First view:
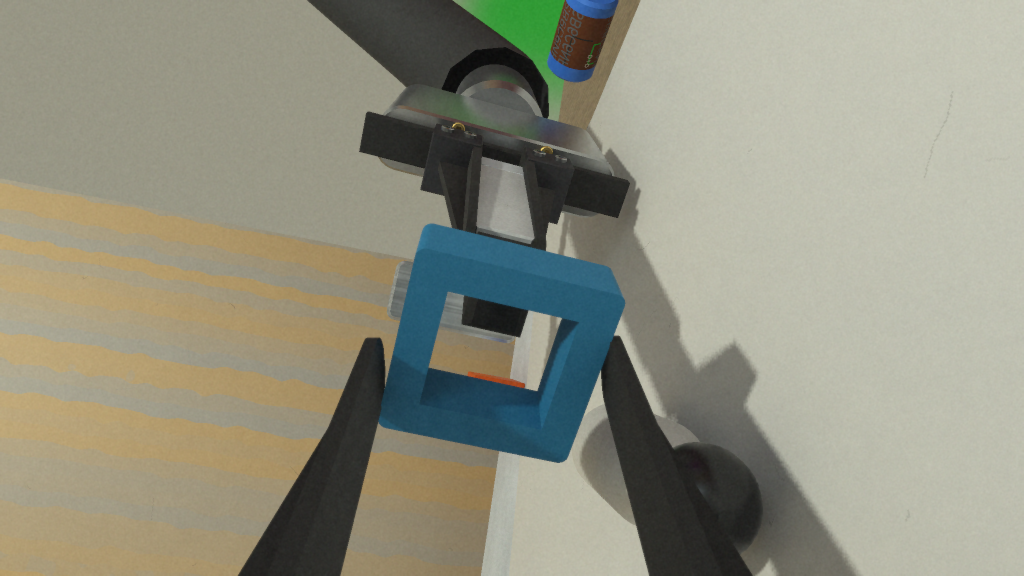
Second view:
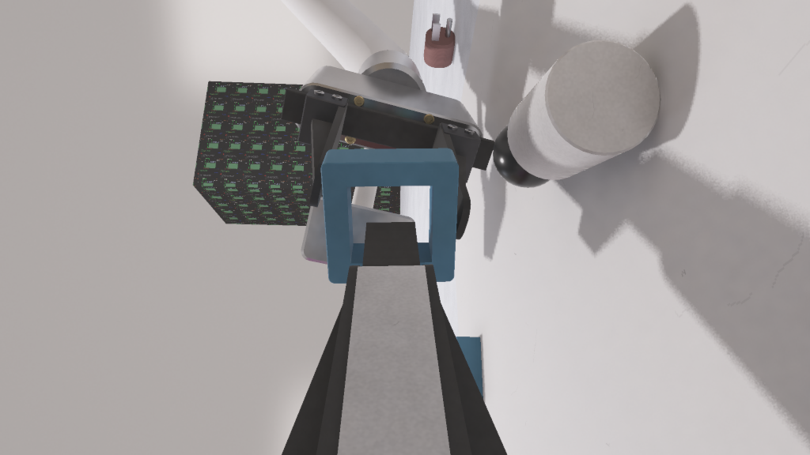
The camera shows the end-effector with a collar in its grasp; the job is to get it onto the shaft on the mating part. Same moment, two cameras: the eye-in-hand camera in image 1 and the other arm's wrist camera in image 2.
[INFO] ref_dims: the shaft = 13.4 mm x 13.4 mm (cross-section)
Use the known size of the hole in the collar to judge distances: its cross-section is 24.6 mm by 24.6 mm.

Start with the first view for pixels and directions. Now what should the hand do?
It's lined up and straight, so slide it straight on.
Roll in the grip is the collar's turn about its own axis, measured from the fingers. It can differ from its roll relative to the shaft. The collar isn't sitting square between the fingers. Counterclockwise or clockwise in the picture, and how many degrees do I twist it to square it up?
Counterclockwise, 15°
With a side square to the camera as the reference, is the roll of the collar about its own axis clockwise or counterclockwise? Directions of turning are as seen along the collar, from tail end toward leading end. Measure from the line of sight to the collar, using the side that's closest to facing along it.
clockwise
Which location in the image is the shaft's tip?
(498, 308)
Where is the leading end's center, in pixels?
(496, 329)
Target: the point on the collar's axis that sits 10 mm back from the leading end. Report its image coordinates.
(497, 353)
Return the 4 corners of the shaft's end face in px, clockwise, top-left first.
(482, 283), (526, 293), (514, 332), (471, 322)
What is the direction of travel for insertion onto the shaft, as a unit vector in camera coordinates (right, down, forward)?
[-0.03, -0.41, 0.91]
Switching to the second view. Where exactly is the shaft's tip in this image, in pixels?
(391, 241)
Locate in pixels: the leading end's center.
(390, 225)
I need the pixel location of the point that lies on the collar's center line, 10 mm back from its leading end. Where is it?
(390, 212)
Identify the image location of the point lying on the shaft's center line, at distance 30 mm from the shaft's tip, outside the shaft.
(390, 202)
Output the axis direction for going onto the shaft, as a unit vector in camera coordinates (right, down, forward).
[0.03, 0.41, -0.91]
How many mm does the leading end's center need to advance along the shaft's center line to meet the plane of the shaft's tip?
6.2 mm
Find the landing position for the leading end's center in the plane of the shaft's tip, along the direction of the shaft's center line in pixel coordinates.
(390, 234)
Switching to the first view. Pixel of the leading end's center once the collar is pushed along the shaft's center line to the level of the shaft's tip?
(496, 316)
